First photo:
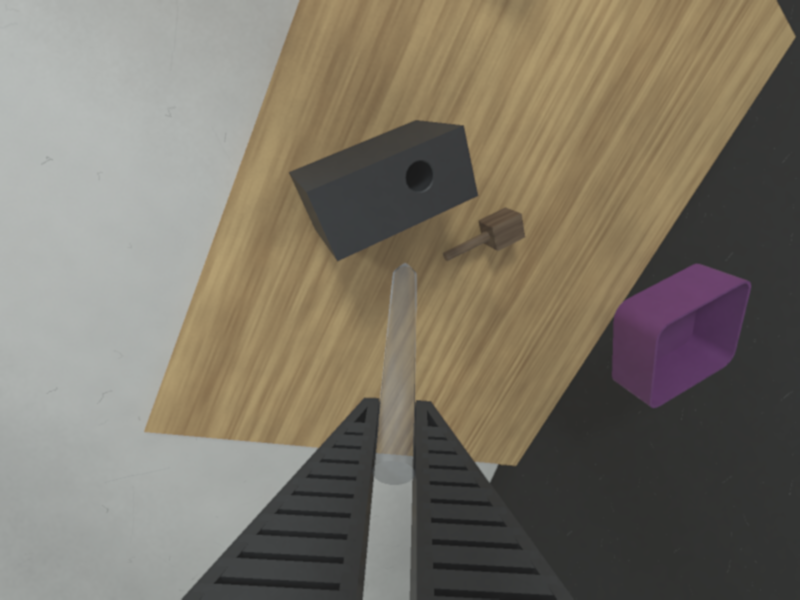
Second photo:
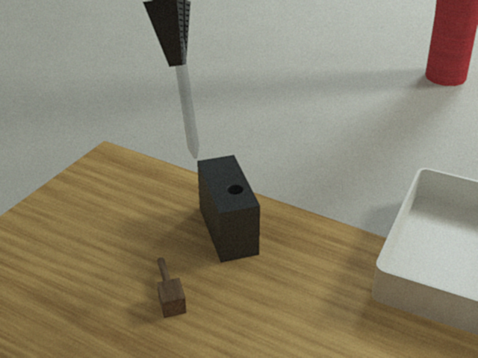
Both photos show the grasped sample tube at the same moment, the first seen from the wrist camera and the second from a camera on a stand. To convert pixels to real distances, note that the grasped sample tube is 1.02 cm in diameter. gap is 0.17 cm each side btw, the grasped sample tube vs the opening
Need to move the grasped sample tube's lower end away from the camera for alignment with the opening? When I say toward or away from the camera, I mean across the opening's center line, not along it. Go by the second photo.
no

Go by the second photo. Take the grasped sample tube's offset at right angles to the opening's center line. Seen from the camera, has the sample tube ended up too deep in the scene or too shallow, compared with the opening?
Too deep

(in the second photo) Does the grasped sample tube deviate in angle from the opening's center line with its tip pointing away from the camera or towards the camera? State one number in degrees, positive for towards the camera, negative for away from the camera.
25

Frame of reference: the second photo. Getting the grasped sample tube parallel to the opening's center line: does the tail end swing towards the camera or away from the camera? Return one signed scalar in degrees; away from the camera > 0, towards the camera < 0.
-25

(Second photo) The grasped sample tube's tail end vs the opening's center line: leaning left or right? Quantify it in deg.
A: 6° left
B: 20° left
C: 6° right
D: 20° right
A

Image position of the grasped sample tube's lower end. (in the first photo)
(405, 265)

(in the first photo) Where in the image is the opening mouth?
(420, 176)

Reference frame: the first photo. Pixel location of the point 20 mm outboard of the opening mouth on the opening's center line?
(439, 184)

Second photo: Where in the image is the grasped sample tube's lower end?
(195, 158)

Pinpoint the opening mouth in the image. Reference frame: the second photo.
(235, 189)

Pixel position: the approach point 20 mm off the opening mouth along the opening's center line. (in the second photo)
(234, 169)

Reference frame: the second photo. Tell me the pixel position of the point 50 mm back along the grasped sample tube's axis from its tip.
(186, 99)

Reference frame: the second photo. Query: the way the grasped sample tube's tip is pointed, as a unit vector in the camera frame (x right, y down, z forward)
[0.13, 0.97, 0.20]

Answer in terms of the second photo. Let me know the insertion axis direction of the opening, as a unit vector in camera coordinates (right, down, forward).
[0.00, 0.81, 0.59]

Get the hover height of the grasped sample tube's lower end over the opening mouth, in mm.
20.2 mm

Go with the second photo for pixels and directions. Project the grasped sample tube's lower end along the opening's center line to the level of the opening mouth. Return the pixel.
(196, 177)

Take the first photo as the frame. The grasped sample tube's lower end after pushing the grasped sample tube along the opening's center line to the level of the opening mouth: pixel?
(389, 251)
